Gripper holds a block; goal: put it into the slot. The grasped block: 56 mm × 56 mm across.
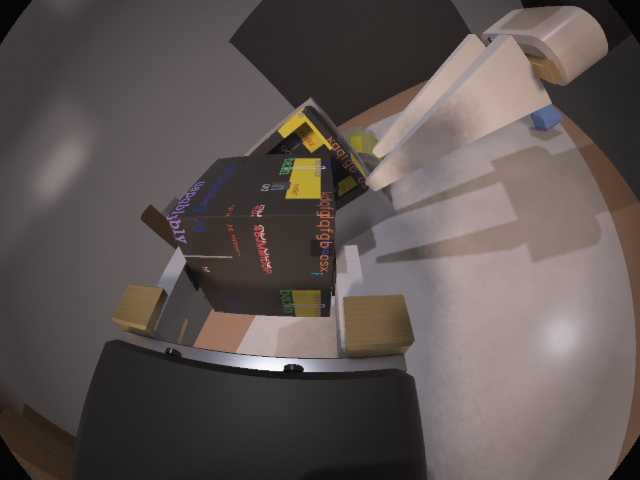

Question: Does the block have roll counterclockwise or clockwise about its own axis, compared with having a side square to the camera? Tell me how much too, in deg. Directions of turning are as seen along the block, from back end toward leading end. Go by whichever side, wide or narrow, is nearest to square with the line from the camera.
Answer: Counterclockwise, 20 deg

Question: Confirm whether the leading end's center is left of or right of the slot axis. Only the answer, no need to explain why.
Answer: Left

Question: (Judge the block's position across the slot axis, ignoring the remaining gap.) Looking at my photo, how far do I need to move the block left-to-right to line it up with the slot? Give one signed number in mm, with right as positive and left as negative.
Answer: +10 mm

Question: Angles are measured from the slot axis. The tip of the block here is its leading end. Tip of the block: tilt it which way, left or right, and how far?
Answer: 2° to the right

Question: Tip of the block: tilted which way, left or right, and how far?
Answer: 2° to the left

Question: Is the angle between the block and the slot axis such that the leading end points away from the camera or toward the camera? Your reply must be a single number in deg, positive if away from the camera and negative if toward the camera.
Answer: -1

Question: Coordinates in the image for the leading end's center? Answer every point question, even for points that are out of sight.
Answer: (276, 203)

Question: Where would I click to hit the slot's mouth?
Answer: (300, 180)

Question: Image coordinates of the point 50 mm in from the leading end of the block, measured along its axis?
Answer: (258, 273)

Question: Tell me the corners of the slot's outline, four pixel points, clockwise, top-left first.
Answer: (242, 175), (305, 121), (359, 186), (296, 227)

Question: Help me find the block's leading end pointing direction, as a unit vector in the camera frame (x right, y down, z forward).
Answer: [0.00, -0.65, 0.76]

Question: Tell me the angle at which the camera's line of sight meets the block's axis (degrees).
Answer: 33 deg

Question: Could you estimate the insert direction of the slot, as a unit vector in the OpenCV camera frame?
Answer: [0.02, -0.63, 0.78]

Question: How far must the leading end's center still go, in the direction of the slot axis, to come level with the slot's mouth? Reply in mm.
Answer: 37 mm

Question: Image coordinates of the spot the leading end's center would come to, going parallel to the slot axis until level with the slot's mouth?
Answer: (286, 175)

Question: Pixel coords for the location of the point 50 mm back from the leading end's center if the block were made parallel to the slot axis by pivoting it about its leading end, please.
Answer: (254, 270)
